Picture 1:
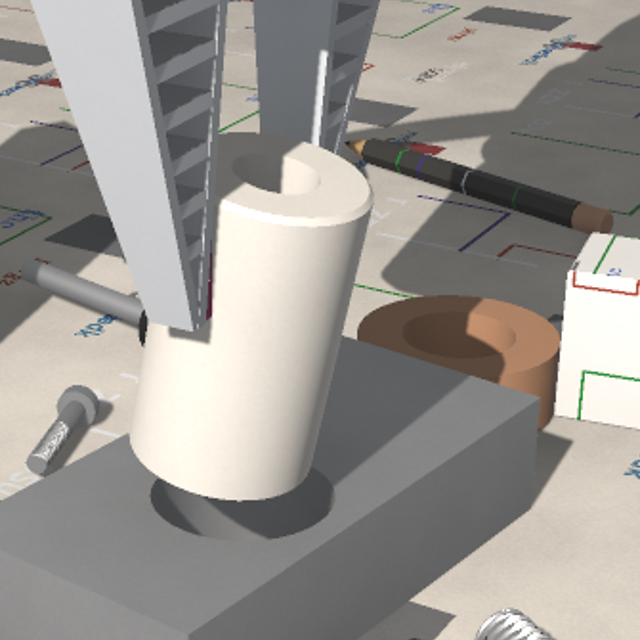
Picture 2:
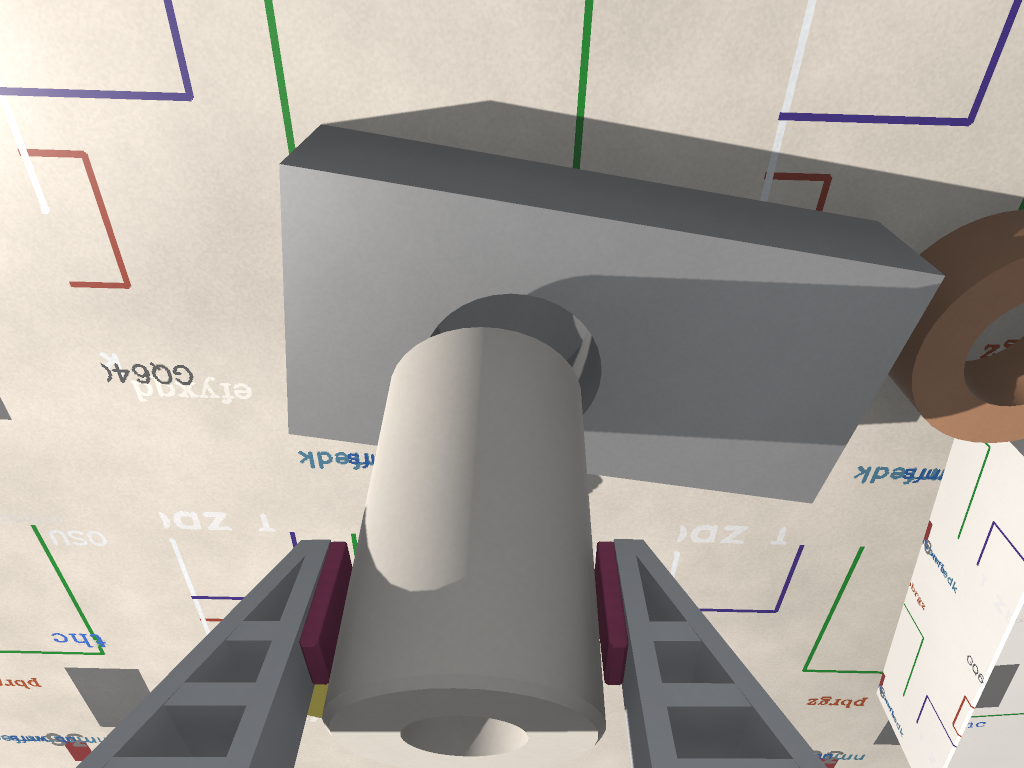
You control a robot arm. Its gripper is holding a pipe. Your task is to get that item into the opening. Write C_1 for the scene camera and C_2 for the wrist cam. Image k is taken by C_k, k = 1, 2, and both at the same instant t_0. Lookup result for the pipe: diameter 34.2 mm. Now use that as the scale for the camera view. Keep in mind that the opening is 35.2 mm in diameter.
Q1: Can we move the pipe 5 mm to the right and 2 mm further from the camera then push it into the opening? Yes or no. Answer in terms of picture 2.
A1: No. Tilt the pipe's tail end 11° nearer to the camera, pivoting on its tip. Then make that move, and push it straight in.
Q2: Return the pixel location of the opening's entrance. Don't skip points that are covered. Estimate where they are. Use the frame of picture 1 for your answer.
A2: (242, 494)
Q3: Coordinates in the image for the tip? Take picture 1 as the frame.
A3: (220, 446)
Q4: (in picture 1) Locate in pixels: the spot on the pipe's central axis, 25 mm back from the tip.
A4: (244, 330)
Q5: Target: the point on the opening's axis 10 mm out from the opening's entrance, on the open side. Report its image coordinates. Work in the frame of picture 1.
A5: (243, 447)
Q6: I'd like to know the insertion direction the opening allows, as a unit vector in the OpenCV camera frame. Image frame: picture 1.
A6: [0.00, 0.89, 0.46]
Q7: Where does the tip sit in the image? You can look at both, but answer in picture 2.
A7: (485, 399)
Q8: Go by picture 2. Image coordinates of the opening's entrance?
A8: (511, 374)
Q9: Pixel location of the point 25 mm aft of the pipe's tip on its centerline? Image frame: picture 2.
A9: (478, 518)
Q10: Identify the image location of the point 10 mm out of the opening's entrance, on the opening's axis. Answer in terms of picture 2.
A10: (510, 404)
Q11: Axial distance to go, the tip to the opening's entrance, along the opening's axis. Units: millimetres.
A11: 12 mm
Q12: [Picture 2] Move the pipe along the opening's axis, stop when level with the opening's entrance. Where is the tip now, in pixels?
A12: (488, 364)
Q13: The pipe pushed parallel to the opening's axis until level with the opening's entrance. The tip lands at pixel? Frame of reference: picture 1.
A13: (220, 501)
